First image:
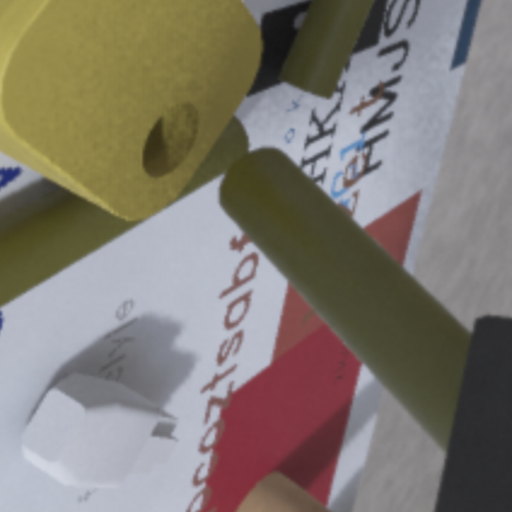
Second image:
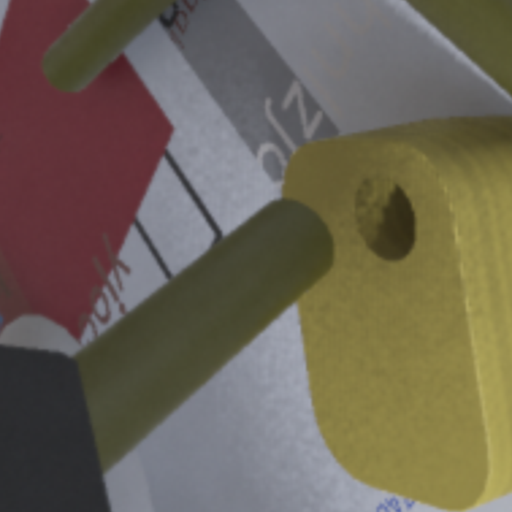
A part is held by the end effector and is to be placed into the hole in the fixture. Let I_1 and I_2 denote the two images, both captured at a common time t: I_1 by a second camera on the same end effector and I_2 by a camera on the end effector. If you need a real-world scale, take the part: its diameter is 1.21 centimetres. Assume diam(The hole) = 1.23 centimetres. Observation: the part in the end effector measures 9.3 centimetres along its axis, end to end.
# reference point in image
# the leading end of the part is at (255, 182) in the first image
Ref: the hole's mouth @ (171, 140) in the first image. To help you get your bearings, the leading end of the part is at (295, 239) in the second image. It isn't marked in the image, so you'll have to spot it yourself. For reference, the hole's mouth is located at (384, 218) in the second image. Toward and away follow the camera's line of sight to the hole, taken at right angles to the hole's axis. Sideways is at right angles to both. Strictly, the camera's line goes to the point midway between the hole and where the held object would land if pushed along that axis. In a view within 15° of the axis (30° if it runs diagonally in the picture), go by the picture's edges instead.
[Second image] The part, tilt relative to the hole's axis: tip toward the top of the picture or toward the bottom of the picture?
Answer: up
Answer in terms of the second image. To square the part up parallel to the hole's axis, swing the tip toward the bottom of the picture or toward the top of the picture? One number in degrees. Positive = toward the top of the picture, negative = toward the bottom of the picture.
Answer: -17
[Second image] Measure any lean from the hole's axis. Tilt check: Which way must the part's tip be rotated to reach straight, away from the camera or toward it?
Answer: The tip must be rotated 13° toward the camera.
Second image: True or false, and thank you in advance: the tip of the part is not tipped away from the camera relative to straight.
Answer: False
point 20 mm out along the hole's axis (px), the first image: (275, 192)
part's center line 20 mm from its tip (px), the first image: (328, 257)
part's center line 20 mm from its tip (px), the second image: (212, 309)
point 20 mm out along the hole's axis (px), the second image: (273, 244)
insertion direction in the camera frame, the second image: [0.87, -0.09, 0.48]
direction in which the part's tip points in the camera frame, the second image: [0.65, -0.30, 0.70]
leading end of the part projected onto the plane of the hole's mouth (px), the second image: (384, 218)
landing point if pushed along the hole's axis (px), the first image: (171, 140)
